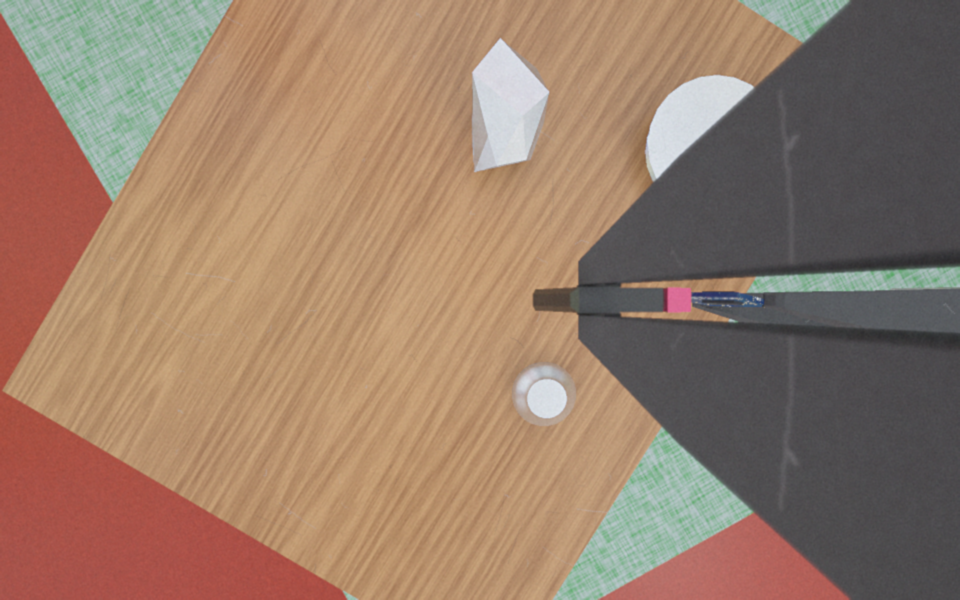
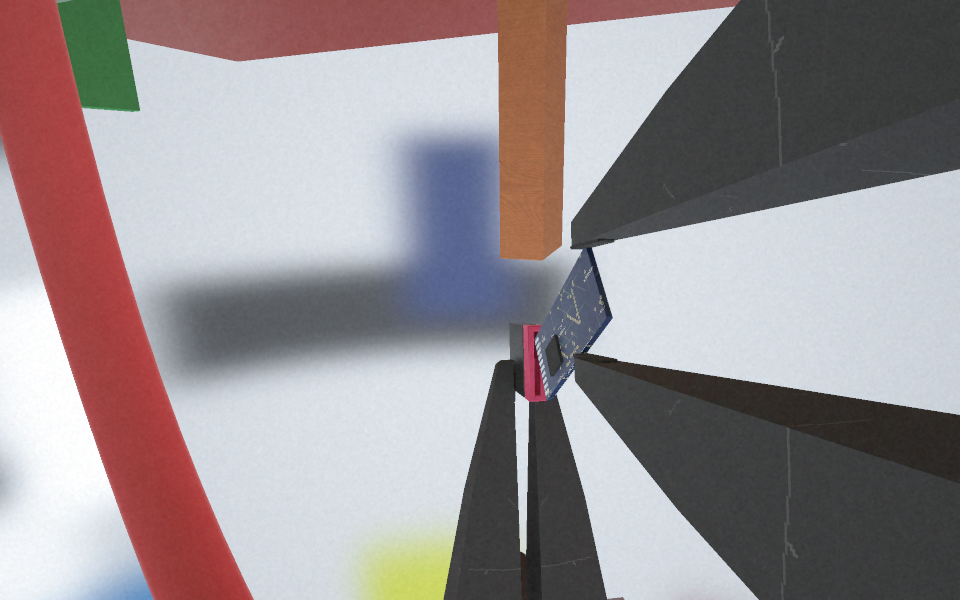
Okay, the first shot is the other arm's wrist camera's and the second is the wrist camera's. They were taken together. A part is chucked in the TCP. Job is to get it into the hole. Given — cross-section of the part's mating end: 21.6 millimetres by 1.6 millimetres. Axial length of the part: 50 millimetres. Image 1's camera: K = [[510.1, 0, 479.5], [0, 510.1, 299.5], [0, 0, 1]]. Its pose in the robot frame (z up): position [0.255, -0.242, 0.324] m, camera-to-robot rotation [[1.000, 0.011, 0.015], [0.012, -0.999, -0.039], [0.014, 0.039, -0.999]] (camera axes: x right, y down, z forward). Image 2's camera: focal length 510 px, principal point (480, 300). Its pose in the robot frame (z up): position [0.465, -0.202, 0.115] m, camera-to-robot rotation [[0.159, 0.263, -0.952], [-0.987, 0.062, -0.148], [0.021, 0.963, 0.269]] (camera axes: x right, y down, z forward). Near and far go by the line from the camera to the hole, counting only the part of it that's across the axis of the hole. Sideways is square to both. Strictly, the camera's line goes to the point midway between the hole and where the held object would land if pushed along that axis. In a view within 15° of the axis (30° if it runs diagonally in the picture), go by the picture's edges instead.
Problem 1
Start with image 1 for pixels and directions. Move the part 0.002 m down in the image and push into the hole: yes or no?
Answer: No. Tilt the part's tail end 4 degrees up in the image and 33 degrees towards the camera, pivoting on its tip. Then make that move, and guide it straight in.
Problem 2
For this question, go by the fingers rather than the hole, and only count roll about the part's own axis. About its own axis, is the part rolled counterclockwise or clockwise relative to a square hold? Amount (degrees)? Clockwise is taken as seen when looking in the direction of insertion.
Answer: Clockwise, 1 degree
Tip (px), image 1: (696, 294)
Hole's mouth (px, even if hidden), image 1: (659, 300)
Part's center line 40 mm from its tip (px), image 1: (735, 302)
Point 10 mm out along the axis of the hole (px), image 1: (689, 300)
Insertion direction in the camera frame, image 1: [-0.96, 0.00, -0.29]
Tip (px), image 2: (542, 369)
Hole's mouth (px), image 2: (537, 363)
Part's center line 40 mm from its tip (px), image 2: (585, 300)
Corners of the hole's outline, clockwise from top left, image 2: (533, 331), (539, 331), (541, 395), (535, 395)
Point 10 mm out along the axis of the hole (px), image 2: (545, 367)
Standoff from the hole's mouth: 0.012 m
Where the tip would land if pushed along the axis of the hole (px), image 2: (533, 364)
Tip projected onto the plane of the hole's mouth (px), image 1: (660, 294)
